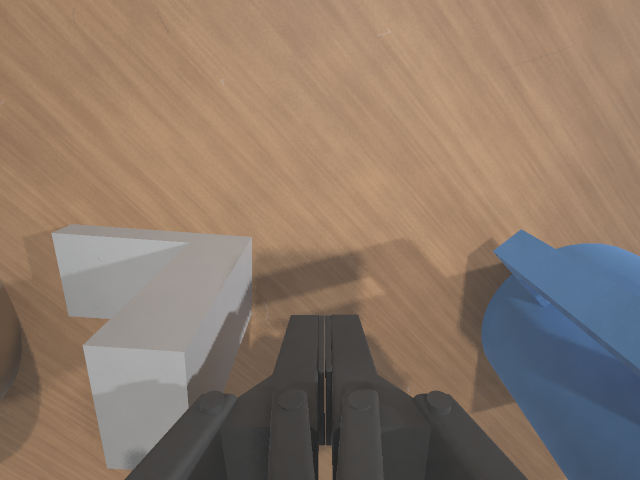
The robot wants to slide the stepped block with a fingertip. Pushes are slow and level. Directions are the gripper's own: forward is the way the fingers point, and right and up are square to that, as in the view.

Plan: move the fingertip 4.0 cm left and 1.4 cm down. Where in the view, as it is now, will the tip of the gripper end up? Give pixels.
(197, 384)

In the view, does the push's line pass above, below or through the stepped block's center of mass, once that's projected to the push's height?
Below it

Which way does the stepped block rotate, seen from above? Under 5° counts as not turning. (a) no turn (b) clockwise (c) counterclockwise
b
